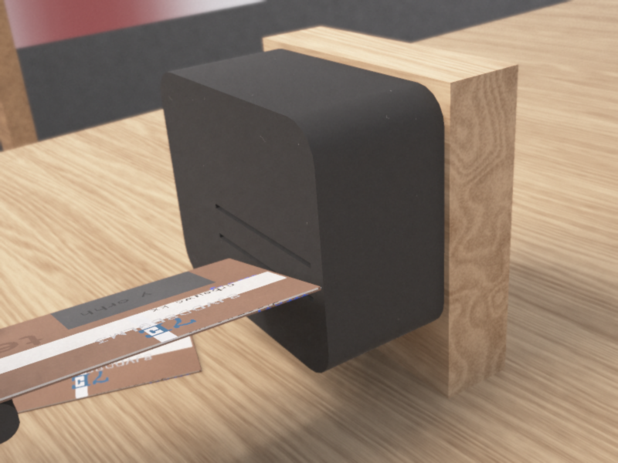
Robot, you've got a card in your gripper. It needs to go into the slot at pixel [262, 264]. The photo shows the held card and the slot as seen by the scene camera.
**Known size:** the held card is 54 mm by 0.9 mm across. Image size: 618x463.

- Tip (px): (270, 272)
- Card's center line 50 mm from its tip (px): (97, 329)
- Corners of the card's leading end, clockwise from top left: (231, 258), (318, 285), (318, 288), (232, 261)
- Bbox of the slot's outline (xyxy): [220, 233, 312, 301]
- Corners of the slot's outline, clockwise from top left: (220, 233), (311, 296), (312, 301), (221, 238)
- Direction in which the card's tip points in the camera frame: [0.84, -0.26, 0.47]
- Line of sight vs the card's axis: 65°
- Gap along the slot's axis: 4.2 mm
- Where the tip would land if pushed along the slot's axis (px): (283, 267)

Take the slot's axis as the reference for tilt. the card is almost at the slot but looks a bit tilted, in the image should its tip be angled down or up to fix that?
its tip should be angled up.

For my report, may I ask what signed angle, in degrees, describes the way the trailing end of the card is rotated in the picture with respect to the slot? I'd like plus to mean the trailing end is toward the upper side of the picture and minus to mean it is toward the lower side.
+2°

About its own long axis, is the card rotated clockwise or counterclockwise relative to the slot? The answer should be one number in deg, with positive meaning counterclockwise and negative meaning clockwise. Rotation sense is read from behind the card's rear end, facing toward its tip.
13

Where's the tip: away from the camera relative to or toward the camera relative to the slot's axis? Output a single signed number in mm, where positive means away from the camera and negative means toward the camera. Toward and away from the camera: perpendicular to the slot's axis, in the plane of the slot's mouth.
-12.9
